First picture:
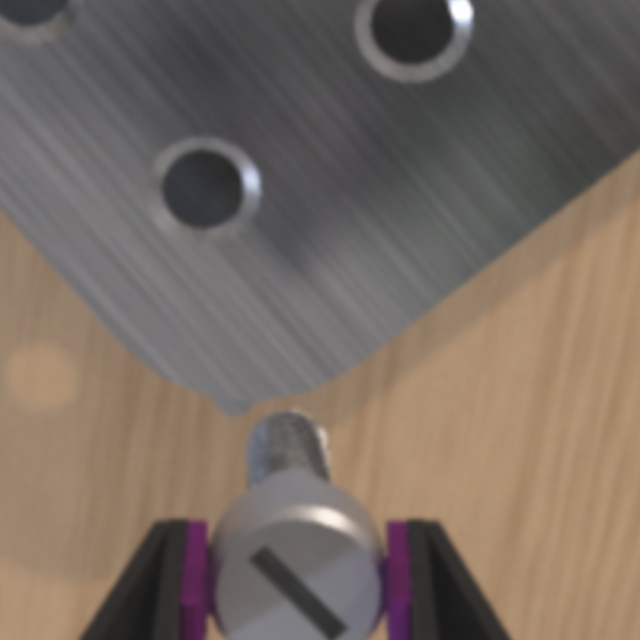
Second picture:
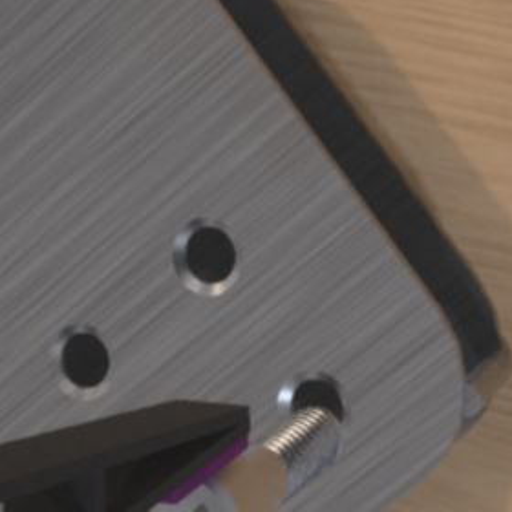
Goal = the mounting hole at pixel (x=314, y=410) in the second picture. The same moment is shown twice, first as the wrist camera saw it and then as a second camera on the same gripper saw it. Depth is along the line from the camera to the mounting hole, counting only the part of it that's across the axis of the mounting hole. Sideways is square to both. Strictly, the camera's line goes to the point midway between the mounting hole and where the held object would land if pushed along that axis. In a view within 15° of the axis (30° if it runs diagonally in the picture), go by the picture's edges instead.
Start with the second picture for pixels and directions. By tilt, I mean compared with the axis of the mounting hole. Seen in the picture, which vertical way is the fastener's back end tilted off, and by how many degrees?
Up, 2°
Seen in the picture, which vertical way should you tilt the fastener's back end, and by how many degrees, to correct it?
Down, 2°
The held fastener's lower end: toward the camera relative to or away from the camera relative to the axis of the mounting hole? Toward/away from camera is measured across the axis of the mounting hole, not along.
toward
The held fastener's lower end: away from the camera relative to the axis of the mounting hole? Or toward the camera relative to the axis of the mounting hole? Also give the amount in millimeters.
toward, 18.5 mm
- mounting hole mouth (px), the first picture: (203, 191)
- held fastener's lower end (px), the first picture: (287, 446)
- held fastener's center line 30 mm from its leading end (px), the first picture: (297, 583)
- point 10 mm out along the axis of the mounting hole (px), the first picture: (198, 218)
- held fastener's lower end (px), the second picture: (316, 436)
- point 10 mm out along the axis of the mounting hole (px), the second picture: (283, 434)
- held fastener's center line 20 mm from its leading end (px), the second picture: (234, 496)
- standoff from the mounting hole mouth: 32.1 mm
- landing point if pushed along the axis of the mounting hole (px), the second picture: (413, 357)
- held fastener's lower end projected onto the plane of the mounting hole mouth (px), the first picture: (289, 333)
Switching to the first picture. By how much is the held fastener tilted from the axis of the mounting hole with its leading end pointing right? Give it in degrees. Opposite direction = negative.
-2
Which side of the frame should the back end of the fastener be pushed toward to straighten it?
Left
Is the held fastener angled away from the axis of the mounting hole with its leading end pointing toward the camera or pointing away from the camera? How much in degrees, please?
0°
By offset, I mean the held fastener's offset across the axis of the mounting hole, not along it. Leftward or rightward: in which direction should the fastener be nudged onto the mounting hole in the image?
Leftward
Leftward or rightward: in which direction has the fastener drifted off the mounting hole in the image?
Rightward
